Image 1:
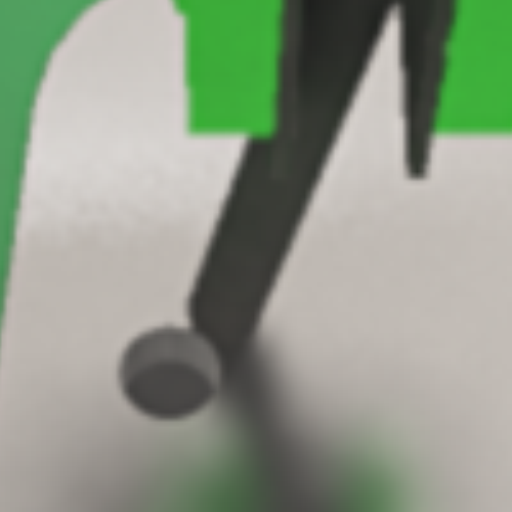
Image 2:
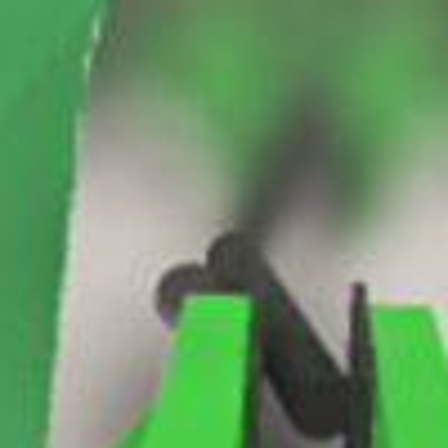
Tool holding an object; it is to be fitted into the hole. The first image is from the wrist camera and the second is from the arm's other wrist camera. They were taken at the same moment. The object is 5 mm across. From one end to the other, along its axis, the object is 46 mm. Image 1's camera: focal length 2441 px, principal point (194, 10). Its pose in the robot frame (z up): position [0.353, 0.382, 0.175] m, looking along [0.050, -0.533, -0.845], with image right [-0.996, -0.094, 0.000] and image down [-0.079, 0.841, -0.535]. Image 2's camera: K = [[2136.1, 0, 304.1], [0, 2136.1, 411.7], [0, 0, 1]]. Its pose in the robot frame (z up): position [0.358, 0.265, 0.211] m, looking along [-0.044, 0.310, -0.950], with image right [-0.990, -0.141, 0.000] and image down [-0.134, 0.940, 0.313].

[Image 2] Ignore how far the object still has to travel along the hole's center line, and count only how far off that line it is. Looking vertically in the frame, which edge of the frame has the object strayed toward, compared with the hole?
The top edge
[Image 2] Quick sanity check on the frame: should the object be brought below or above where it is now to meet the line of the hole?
Below
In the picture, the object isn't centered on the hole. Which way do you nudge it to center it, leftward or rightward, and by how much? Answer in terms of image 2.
Leftward, 4 mm
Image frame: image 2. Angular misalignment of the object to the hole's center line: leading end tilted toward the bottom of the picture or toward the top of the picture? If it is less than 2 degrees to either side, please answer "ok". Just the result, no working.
ok
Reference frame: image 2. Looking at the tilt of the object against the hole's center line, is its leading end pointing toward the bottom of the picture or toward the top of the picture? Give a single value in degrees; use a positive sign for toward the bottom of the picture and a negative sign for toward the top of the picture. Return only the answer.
1
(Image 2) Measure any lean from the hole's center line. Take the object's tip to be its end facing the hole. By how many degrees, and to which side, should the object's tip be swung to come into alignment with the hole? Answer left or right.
10 degrees, right
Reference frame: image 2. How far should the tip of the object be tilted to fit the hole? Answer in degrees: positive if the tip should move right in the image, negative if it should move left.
+10°
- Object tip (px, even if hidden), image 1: (222, 313)
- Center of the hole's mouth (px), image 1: (169, 372)
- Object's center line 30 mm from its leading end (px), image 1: (316, 77)
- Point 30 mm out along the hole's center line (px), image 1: (164, 152)
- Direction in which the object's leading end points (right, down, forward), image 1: [-0.17, 0.55, 0.82]
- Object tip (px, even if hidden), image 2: (232, 258)
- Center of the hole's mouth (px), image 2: (191, 299)
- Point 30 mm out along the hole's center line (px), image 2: (171, 402)
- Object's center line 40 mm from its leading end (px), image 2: (309, 384)
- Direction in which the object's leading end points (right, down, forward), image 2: [-0.17, -0.29, 0.94]
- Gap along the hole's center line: 1 mm
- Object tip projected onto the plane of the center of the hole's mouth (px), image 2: (232, 257)
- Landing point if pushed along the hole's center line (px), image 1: (222, 316)
